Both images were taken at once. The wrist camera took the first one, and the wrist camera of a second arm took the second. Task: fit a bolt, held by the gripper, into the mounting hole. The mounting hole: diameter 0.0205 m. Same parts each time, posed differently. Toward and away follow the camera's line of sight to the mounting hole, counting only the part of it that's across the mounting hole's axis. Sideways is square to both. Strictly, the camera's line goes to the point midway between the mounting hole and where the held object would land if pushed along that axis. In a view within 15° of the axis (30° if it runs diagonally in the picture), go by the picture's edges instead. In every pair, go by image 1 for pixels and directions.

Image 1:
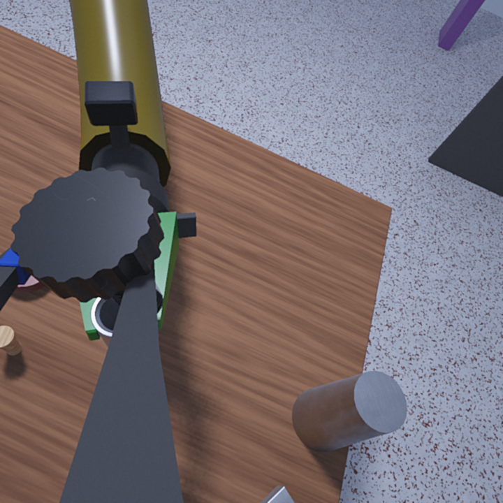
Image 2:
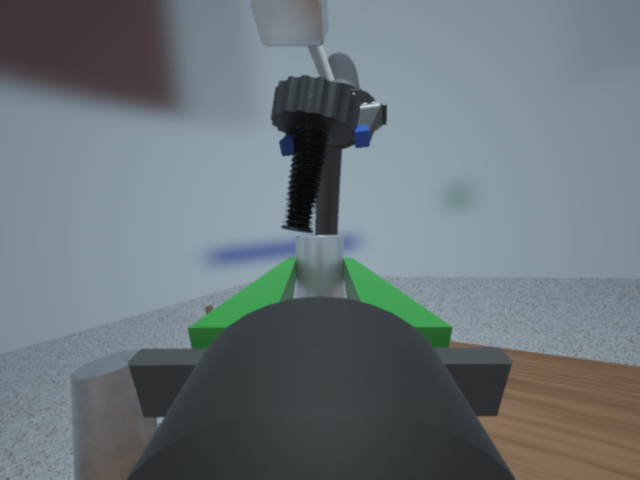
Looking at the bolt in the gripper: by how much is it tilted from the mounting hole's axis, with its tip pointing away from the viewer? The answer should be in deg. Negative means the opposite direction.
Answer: -5
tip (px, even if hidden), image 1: x=144, y=303

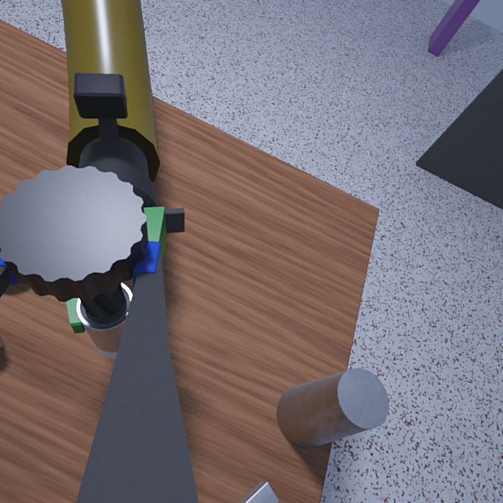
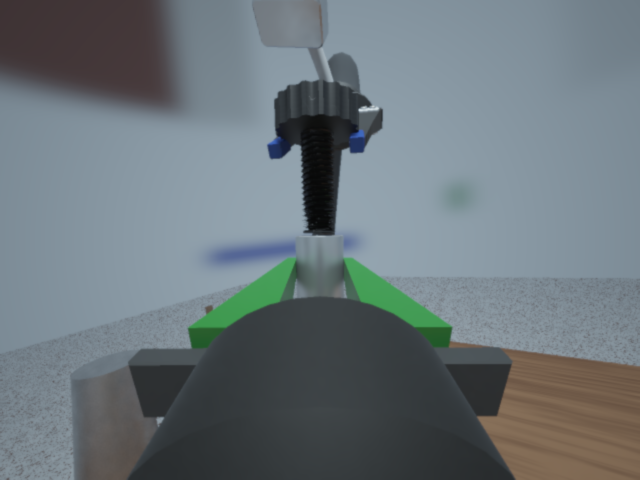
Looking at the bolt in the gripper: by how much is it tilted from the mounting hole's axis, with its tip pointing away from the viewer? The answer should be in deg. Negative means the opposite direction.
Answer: 0
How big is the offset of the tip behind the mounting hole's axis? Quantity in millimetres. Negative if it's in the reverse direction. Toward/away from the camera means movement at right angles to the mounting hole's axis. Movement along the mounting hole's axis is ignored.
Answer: 0.1
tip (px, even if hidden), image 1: x=105, y=302

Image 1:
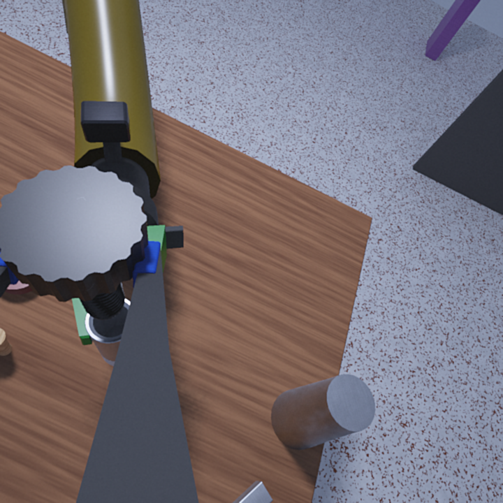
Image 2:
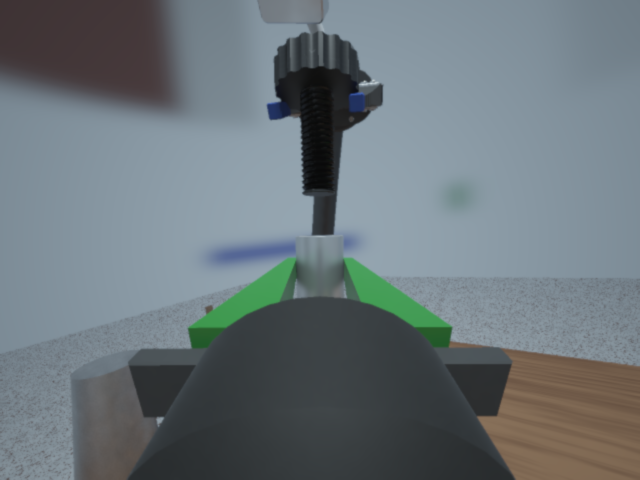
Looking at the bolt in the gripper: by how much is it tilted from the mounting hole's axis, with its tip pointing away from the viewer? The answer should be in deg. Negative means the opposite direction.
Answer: 0
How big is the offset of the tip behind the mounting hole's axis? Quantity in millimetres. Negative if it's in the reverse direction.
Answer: 0.0
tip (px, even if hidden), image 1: x=105, y=302

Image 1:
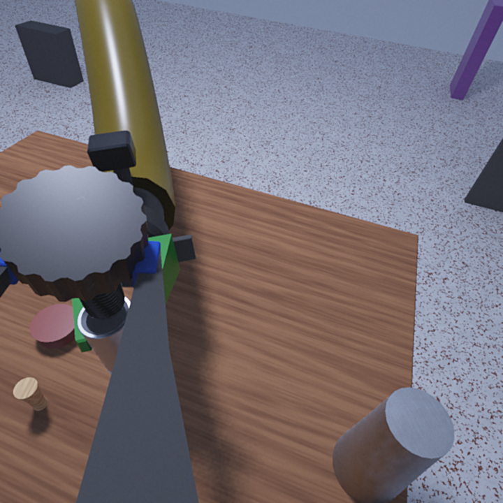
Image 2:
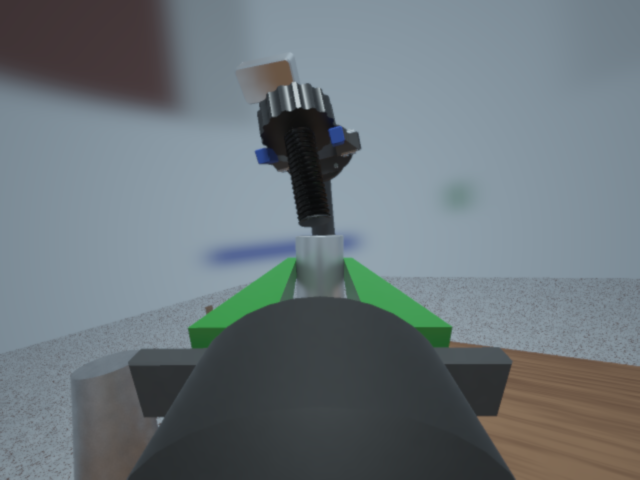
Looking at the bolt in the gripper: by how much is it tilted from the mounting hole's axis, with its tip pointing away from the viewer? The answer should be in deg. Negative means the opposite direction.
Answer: 17
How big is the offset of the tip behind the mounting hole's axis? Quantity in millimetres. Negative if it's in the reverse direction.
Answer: 0.7
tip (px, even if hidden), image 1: x=105, y=302

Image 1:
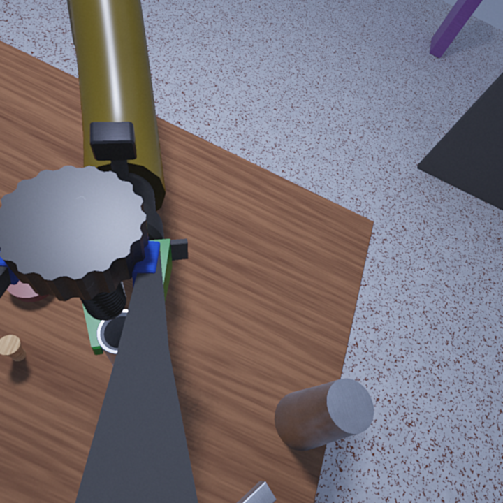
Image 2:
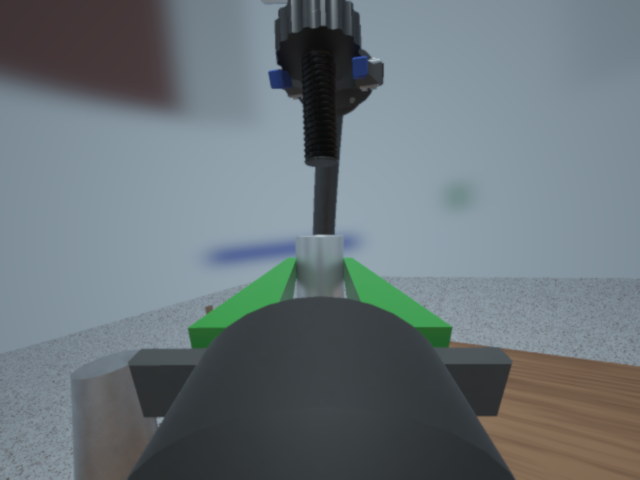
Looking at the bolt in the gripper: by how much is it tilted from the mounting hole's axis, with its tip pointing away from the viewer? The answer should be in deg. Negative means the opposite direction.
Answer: -1
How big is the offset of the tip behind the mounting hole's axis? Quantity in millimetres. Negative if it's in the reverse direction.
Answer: 1.6
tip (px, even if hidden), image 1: x=106, y=303

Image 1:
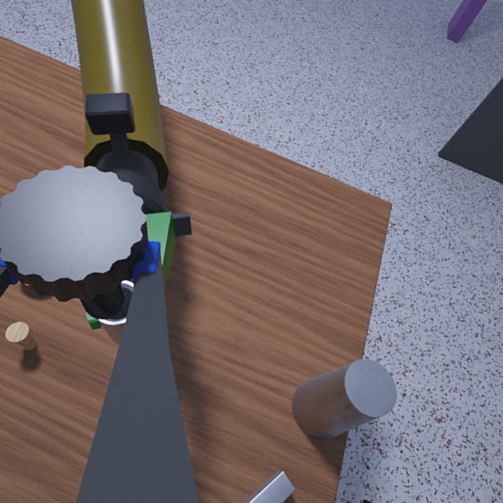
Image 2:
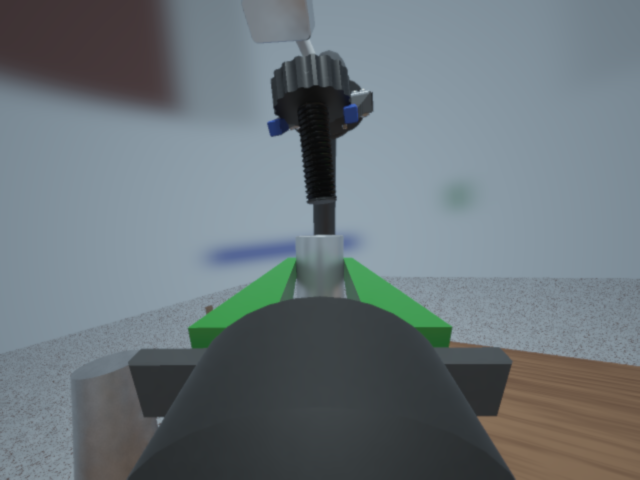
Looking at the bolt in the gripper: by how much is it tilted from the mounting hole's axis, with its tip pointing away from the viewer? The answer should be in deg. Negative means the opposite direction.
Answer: 3
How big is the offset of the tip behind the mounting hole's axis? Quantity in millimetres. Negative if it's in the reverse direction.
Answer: -7.4
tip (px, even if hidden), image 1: x=105, y=302
